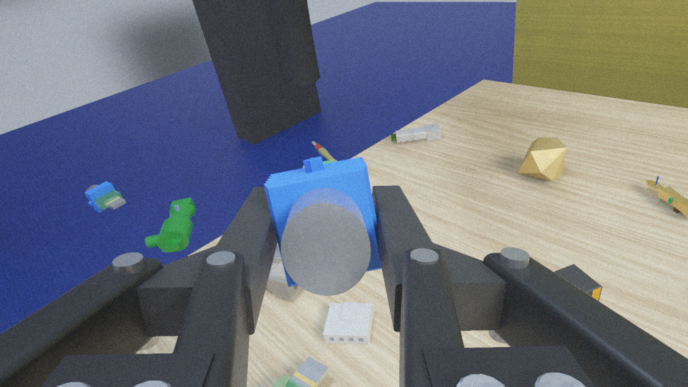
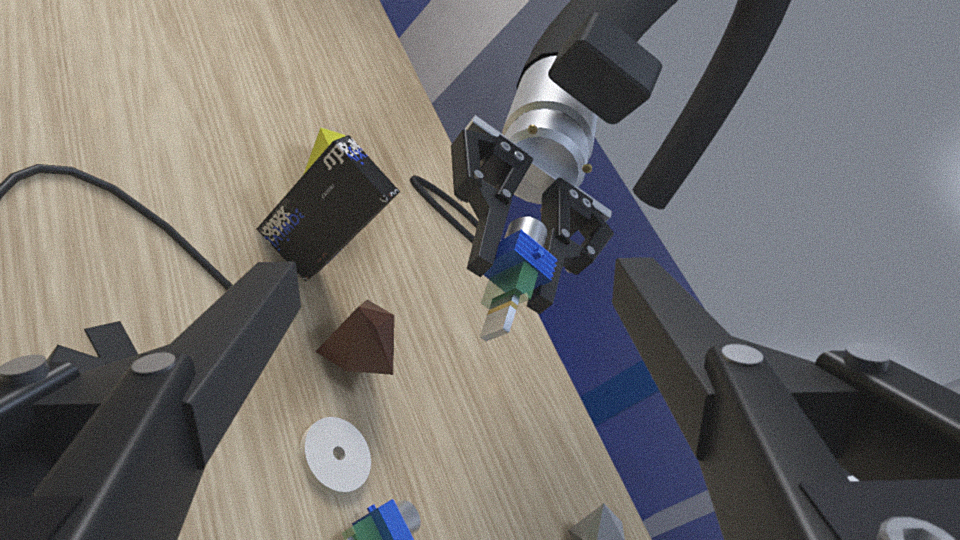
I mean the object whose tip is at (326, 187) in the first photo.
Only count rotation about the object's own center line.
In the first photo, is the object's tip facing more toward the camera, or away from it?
away

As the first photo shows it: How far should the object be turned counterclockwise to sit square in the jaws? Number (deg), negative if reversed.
-10

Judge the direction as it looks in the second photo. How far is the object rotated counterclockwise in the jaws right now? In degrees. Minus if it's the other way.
-10
